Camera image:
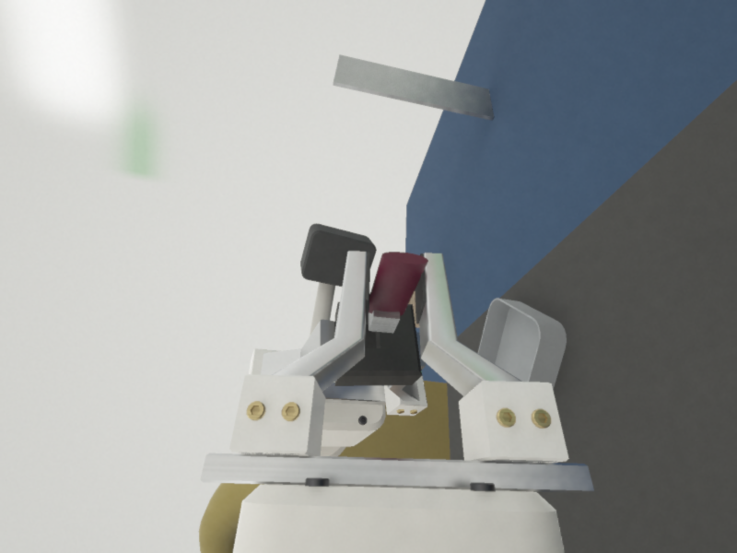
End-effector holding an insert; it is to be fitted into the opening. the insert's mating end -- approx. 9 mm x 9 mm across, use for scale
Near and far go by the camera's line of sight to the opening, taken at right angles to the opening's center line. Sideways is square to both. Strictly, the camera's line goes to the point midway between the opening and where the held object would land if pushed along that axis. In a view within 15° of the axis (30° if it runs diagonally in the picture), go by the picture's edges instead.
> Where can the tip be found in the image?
(380, 321)
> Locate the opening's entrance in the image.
(367, 336)
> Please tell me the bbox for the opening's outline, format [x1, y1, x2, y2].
[353, 324, 380, 348]
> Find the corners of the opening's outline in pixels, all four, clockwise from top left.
(353, 324), (378, 324), (380, 348), (354, 348)
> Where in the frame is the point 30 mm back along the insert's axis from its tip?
(400, 270)
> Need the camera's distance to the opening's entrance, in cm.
13.9 cm
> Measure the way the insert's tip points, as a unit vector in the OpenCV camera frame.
[-0.18, 0.60, 0.78]
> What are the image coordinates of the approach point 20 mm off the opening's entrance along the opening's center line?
(376, 314)
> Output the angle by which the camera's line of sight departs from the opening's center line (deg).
24 degrees
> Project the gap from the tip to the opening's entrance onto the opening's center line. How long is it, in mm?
14 mm
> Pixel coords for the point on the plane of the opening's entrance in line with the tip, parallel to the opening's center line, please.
(373, 336)
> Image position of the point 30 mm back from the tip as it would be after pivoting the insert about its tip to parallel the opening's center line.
(401, 279)
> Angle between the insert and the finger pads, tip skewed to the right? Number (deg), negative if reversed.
-9
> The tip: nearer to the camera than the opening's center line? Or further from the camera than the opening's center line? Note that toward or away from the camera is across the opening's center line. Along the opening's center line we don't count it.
further
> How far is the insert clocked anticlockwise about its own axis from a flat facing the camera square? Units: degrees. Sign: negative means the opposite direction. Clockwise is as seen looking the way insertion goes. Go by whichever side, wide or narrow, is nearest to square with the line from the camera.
19
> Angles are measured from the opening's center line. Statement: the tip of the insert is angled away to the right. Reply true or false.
true
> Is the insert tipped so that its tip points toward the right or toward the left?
Its tip points toward the right.
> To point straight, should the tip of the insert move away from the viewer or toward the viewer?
away
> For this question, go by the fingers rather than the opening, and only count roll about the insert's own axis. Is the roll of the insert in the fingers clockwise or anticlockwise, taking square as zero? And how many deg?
anticlockwise, 1 degree
